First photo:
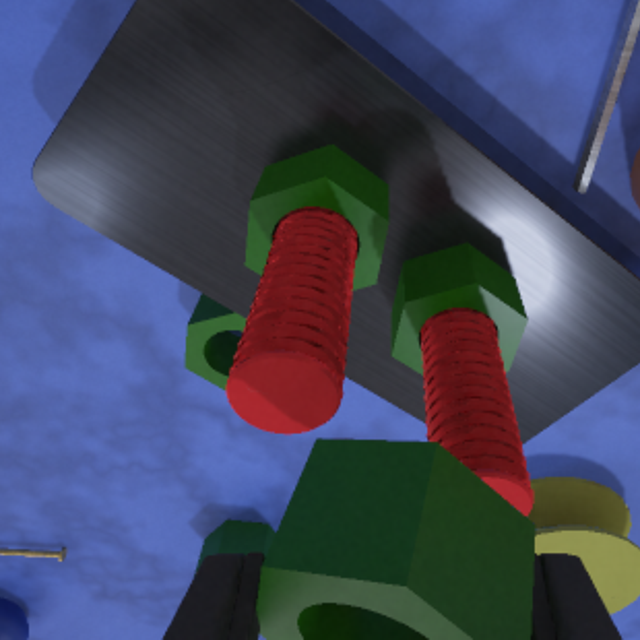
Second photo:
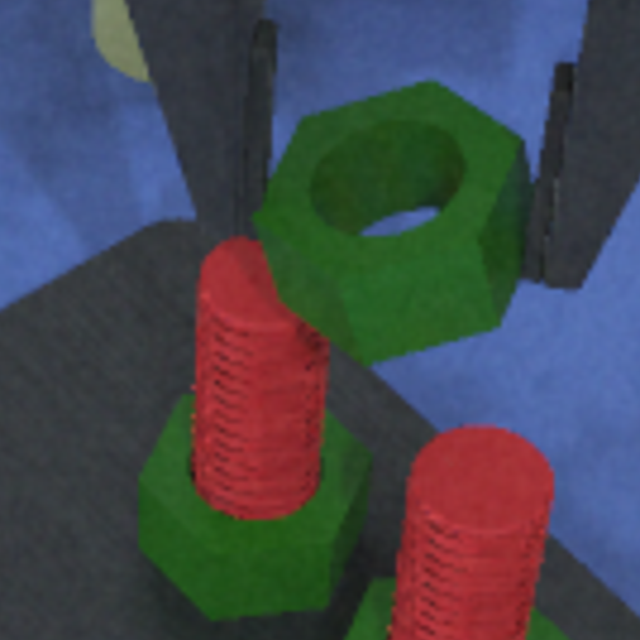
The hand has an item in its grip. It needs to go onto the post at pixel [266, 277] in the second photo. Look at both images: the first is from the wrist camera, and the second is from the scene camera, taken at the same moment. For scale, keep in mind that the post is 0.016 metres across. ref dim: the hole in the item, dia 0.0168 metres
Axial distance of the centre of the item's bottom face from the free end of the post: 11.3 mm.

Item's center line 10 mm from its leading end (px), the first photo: (387, 610)
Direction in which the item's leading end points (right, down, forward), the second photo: [0.28, 0.57, 0.77]
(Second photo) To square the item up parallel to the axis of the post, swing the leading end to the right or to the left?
Left
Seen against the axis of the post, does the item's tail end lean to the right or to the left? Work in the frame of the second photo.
Left
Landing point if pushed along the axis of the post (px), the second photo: (402, 336)
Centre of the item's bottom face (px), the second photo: (411, 266)
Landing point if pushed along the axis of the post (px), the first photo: (407, 426)
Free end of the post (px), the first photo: (283, 397)
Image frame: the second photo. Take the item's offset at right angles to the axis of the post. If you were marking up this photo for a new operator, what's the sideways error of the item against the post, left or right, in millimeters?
Right, 15.9 mm
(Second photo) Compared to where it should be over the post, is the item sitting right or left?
right
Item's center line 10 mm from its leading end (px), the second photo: (393, 201)
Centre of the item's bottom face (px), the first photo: (410, 511)
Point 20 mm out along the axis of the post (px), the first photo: (247, 568)
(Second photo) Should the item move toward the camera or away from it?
away
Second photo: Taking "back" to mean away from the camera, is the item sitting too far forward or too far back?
too far forward
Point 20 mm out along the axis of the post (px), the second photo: (274, 149)
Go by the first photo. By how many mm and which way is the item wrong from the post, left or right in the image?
17.1 mm right
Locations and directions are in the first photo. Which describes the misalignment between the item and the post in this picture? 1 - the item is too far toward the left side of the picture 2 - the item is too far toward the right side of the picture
2
